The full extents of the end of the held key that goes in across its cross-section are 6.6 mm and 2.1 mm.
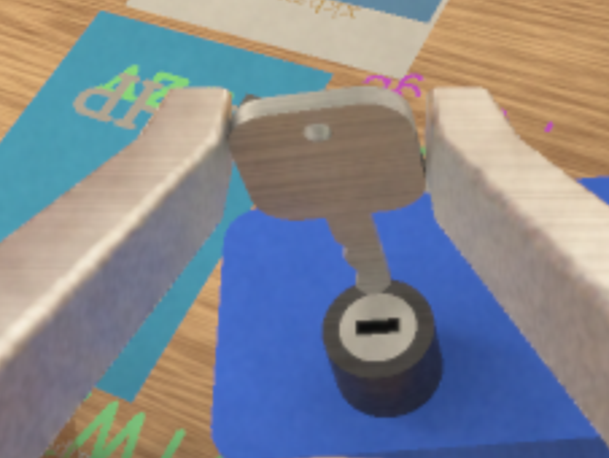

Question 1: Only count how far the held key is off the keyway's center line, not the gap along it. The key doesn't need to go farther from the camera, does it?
No, it doesn't.
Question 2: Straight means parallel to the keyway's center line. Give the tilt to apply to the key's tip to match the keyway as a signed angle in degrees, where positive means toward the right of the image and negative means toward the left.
-2°
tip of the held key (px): (373,289)
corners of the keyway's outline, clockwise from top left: (355,321), (399,317), (400,332), (355,336)
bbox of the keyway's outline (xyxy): [355, 317, 400, 336]
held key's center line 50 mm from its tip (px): (310,102)
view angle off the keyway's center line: 31 degrees
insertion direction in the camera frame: [0.16, 0.63, 0.76]
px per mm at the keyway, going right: 6.1
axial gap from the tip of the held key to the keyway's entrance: 2.2 mm
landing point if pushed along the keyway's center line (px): (375,296)
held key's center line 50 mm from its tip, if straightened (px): (322,94)
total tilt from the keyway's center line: 2 degrees
